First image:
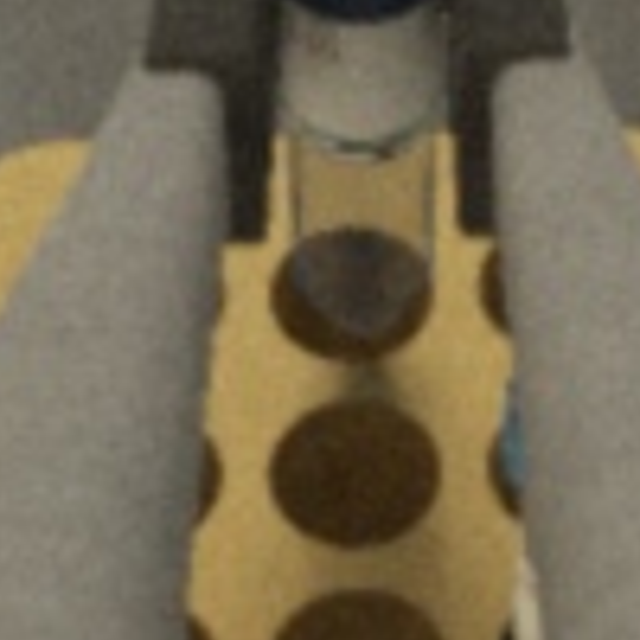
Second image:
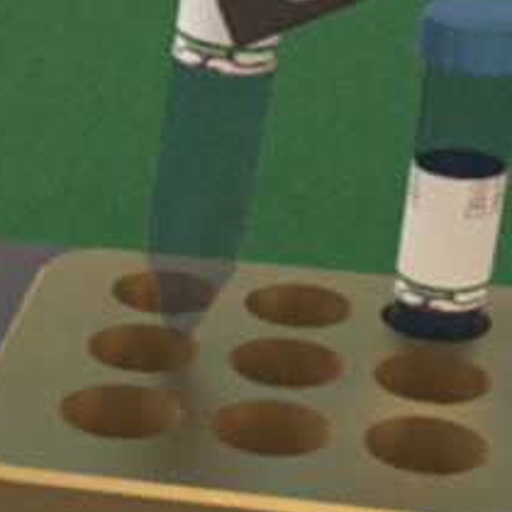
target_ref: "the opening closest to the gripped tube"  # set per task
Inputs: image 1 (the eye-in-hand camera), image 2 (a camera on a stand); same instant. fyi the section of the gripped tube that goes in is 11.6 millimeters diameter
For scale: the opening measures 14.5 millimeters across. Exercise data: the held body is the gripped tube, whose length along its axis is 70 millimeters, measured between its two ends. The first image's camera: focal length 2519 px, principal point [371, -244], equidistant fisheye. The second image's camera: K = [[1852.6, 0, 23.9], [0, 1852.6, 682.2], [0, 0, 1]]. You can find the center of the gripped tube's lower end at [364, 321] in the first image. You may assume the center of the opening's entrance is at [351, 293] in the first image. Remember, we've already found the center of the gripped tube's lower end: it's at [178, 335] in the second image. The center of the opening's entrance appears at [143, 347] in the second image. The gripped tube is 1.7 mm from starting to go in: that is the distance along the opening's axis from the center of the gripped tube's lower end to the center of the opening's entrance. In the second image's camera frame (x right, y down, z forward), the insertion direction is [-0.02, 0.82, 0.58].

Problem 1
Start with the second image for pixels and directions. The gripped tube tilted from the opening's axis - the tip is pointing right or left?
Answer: left
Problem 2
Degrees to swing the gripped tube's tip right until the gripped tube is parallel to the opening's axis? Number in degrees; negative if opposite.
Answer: +5
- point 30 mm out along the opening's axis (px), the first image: [338, 75]
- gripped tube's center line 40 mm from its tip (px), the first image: [360, 55]
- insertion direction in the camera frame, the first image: [0.03, 0.72, 0.69]
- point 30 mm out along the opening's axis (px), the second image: [157, 111]
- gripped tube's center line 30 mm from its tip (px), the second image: [217, 98]
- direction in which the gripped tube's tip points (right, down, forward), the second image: [-0.10, 0.81, 0.57]
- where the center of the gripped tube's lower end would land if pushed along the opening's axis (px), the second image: [177, 347]
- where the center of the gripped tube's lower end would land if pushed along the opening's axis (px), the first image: [364, 332]
